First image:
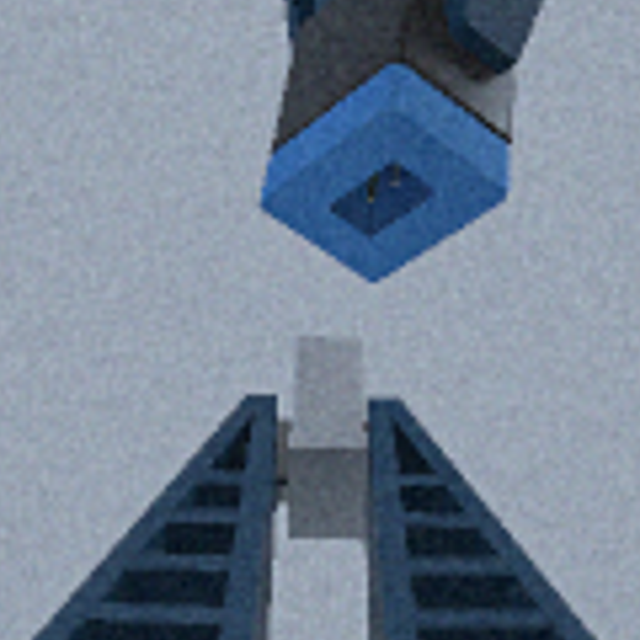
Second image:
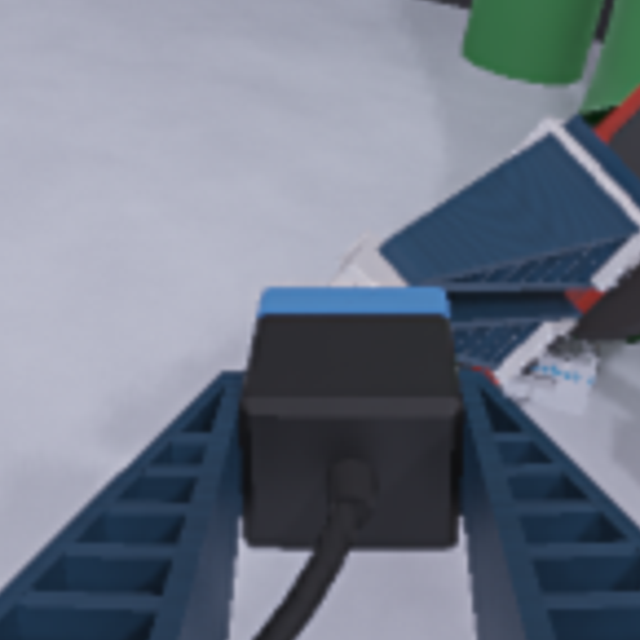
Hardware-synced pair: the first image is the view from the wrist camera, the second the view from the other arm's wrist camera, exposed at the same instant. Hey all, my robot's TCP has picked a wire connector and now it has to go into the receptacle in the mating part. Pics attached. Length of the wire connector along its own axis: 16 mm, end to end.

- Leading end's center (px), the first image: [329, 376]
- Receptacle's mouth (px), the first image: [381, 200]
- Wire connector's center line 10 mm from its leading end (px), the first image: [328, 449]
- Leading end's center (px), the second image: [364, 303]
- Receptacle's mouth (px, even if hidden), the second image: [353, 355]
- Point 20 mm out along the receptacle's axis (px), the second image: [354, 297]
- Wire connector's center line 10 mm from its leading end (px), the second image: [376, 280]
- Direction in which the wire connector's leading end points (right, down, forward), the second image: [-0.20, 0.30, -0.93]
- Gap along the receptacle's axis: 29 mm
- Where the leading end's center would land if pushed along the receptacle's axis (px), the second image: [365, 386]
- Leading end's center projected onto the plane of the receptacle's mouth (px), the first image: [361, 173]

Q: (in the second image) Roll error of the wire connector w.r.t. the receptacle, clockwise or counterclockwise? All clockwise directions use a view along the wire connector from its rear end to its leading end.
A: Counterclockwise

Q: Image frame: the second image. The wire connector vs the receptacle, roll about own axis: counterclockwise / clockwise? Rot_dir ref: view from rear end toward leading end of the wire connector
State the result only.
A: Counterclockwise

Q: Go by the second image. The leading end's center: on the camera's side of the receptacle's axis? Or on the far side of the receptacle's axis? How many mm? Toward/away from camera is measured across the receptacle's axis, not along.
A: 4 mm to the far side

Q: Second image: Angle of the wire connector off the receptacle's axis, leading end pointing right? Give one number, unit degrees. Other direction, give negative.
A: -11

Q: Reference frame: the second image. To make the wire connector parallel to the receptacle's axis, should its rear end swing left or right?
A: Left

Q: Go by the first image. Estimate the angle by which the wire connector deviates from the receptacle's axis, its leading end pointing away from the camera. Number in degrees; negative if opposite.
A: 9

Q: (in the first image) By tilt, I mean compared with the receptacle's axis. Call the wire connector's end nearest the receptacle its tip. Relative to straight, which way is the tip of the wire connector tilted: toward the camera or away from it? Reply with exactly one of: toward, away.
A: away
